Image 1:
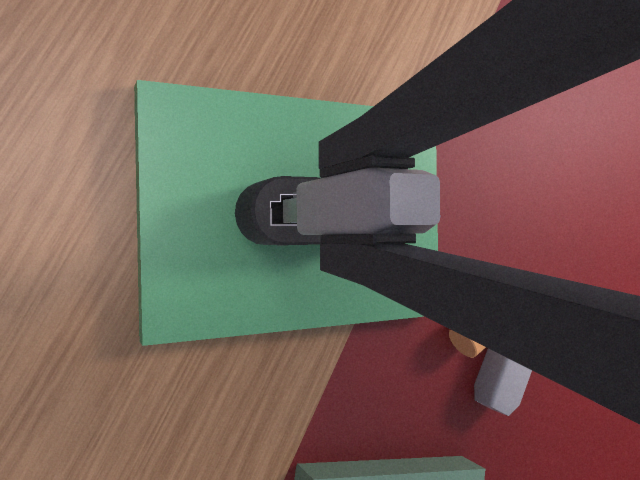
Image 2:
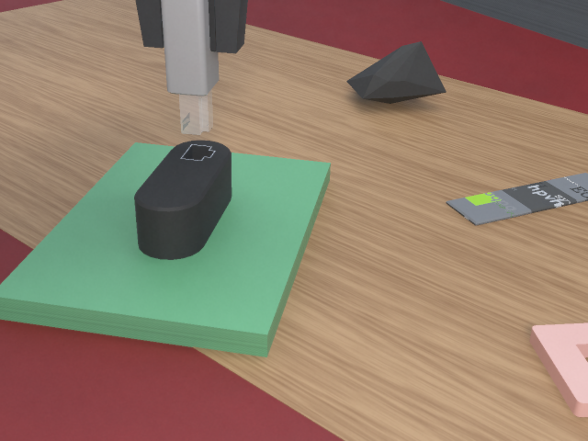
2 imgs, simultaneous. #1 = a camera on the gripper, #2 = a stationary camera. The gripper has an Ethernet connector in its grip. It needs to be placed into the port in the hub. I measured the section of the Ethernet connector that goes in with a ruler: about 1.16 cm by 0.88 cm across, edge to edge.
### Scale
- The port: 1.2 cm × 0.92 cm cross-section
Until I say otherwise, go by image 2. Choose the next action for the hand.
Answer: It's lined up and straight, so guide it straight in.
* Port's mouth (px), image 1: [289, 213]
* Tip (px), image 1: [300, 211]
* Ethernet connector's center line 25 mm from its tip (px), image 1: [342, 207]
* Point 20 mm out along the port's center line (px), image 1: [317, 209]
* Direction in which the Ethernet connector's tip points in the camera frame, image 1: [-0.46, 0.00, 0.89]
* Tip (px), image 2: [195, 128]
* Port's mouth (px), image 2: [196, 152]
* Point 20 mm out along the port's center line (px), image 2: [194, 98]
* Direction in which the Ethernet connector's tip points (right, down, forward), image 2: [-0.01, 0.87, 0.50]
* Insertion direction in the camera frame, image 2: [-0.03, 0.87, 0.48]
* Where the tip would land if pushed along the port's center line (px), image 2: [196, 152]
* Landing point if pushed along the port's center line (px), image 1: [289, 213]

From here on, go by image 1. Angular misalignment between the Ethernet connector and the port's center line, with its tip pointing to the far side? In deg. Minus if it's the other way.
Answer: -1.0
